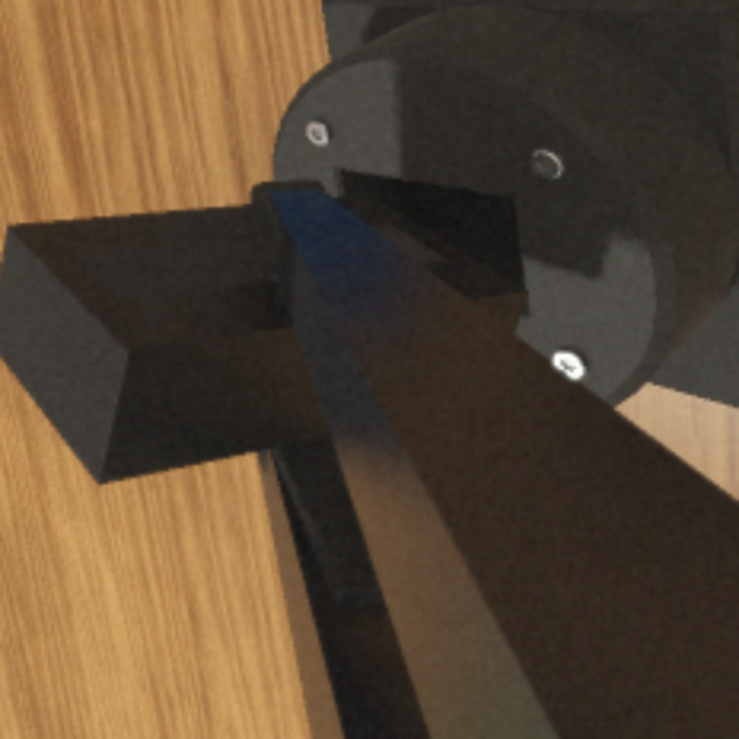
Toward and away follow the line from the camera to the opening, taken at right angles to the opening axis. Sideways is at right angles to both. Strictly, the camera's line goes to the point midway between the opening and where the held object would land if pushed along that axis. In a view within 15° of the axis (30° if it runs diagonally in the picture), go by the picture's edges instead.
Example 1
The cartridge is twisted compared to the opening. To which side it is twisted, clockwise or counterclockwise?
Clockwise
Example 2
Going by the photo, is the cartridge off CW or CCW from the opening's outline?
It's off 15° CW.
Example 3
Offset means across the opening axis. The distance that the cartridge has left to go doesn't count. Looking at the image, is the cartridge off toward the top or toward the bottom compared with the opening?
It's off toward the bottom of the image.
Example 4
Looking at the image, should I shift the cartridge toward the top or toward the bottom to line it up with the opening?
Shift it toward the top of the image.
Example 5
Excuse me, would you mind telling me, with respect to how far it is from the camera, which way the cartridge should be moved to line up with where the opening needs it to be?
Farther from the camera
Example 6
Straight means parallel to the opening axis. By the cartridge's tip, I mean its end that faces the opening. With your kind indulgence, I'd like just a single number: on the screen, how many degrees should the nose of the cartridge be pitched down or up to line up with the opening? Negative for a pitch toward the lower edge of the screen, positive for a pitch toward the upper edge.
+18°
